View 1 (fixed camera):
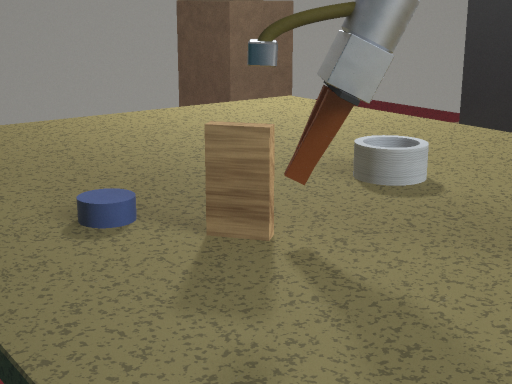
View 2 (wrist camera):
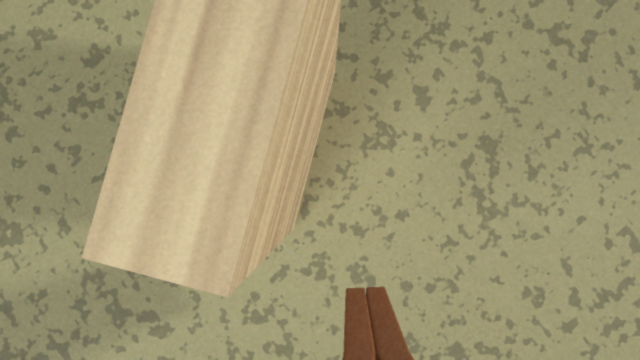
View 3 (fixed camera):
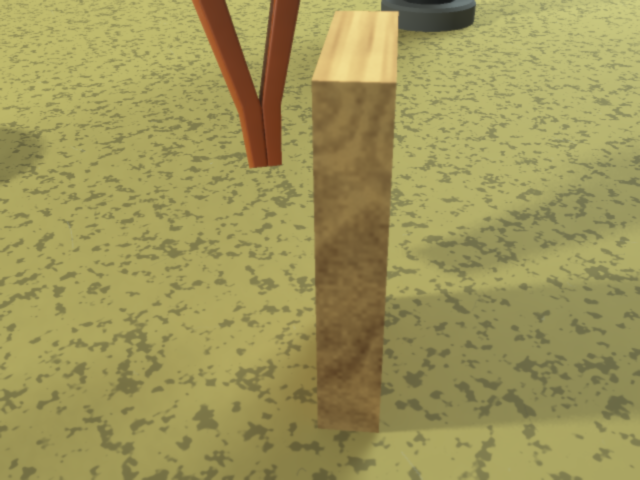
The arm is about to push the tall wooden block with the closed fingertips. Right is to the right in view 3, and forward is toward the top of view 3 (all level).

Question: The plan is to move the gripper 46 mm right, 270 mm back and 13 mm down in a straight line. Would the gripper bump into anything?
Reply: Yes
